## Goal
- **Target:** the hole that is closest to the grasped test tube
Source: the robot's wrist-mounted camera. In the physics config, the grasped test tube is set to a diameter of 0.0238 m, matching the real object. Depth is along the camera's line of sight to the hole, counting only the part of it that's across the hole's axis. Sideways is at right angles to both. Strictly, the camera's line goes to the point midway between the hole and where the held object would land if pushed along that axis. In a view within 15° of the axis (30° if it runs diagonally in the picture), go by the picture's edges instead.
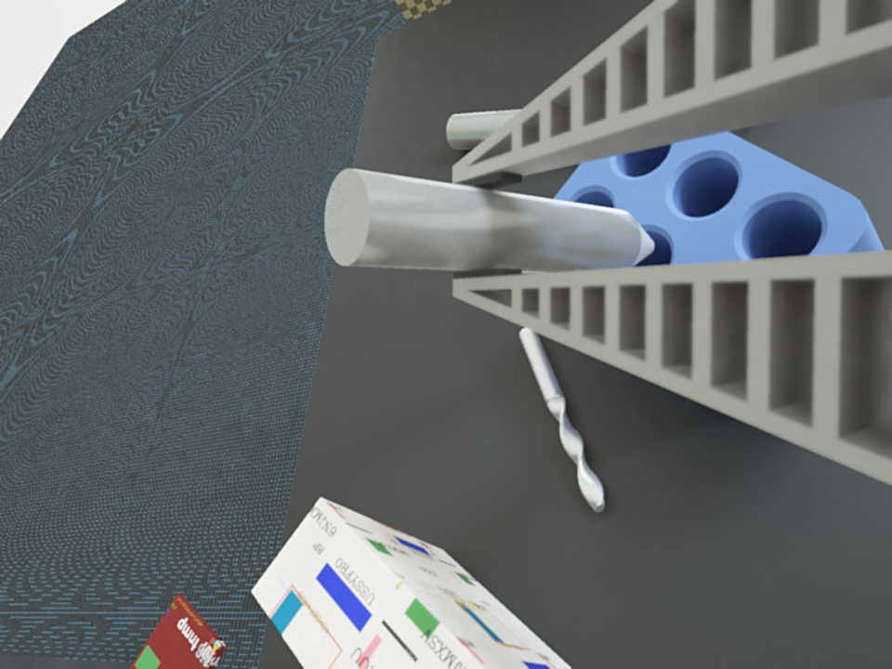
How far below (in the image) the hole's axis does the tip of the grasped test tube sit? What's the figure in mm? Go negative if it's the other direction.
-5.3
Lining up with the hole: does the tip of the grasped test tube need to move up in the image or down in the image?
down
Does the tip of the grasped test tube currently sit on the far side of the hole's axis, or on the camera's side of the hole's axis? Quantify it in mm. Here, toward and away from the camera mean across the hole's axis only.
camera's side, 2.6 mm
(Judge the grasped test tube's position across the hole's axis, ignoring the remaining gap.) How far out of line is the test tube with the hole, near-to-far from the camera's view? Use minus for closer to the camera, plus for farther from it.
-2.6 mm
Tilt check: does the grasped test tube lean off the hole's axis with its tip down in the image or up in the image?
up
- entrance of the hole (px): [639, 258]
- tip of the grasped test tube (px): [647, 246]
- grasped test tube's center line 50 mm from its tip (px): [559, 238]
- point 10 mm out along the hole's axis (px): [627, 249]
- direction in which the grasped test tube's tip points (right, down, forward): [0.79, -0.02, 0.61]
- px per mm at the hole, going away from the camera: 2.2
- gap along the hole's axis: 4.7 mm
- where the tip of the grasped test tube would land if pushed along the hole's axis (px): [652, 250]
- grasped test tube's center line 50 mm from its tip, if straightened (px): [579, 192]
